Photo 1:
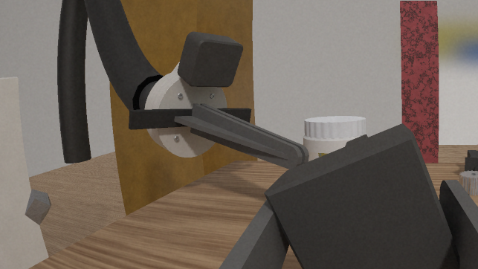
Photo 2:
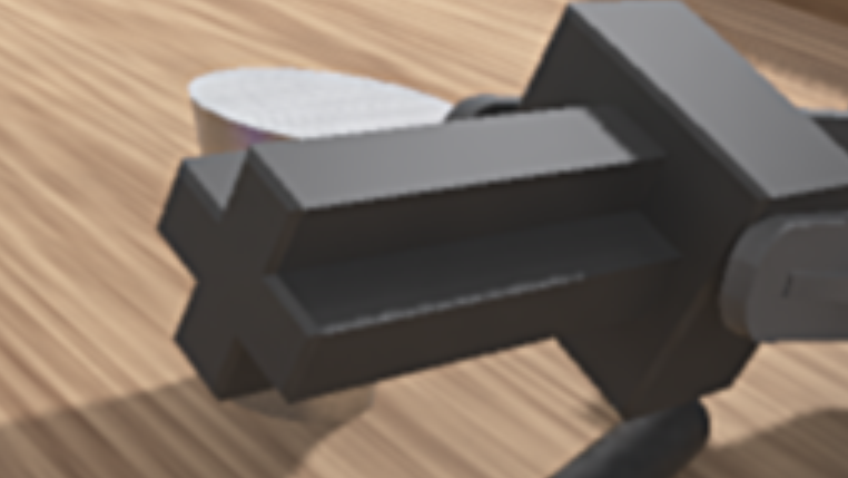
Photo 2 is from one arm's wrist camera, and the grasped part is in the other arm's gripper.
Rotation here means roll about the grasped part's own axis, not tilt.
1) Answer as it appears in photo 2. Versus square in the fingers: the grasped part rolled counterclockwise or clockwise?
Clockwise
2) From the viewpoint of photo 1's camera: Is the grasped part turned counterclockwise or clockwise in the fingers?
Counterclockwise
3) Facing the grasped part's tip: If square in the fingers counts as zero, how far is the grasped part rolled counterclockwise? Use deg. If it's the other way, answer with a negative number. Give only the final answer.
-21
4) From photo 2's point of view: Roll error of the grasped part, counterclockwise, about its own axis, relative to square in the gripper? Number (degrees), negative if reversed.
-21
